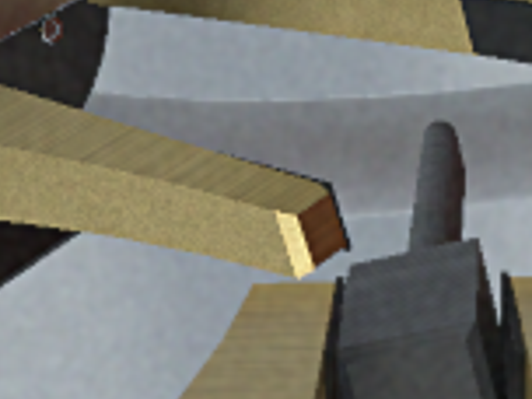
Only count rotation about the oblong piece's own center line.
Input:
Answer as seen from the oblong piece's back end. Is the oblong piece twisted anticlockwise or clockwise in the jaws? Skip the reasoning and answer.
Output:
anticlockwise
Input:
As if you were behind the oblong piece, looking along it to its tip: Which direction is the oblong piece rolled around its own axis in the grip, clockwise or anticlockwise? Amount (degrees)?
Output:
anticlockwise, 12.2°
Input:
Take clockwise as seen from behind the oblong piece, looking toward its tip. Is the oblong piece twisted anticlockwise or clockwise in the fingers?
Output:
anticlockwise
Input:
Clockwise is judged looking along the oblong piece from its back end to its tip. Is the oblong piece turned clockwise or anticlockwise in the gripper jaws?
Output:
anticlockwise
